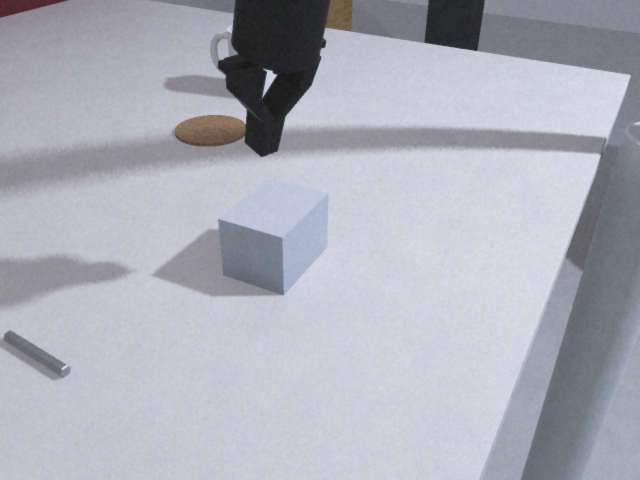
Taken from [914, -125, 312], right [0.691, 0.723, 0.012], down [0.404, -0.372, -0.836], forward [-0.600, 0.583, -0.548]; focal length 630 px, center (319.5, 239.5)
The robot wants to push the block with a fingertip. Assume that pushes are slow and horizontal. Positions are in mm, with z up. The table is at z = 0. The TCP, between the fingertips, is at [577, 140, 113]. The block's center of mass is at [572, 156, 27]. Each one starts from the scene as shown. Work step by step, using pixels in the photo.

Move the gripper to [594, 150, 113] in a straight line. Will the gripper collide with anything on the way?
Path of the gripper's tip: [261, 146] to [285, 150]
Height above the table: 113 mm to 113 mm
Nothing is in the way.
Answer: No

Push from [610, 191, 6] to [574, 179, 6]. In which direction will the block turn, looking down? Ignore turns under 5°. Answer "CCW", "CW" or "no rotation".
Center of mass: [276, 234]
Path: [337, 258] to [298, 246]
Looking along the push, its line passes 20 mm right of the center of mass.
Pushing on the right turns it counterclockwise.
Answer: CCW

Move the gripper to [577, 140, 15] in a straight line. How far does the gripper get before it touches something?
Path of the gripper's tip: [261, 146] to [265, 256]
Height above the table: 113 mm to 15 mm
After 57 mm, a finger hits the block at [273, 219].
Answer: About 57 mm

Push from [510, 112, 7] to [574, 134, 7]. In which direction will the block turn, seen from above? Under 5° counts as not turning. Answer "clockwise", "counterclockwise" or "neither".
Center of mass: [276, 234]
Path: [191, 244] to [257, 265]
Looking along the push, its line passes 22 mm right of the center of mass.
Pushing on the right turns it counterclockwise.
Answer: counterclockwise

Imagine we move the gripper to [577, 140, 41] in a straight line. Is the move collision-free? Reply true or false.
Path of the gripper's tip: [261, 146] to [264, 229]
Height above the table: 113 mm to 41 mm
After 58 mm, a finger hits the block at [273, 220].
Answer: false

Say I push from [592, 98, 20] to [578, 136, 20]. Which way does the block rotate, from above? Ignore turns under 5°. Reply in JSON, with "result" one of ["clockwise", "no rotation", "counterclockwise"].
Center of mass: [276, 234]
Path: [234, 280] to [262, 253]
Looking along the push, its line passes 1 mm left of the center of mass.
That leaves almost no lever to turn it.
Answer: {"result": "no rotation"}
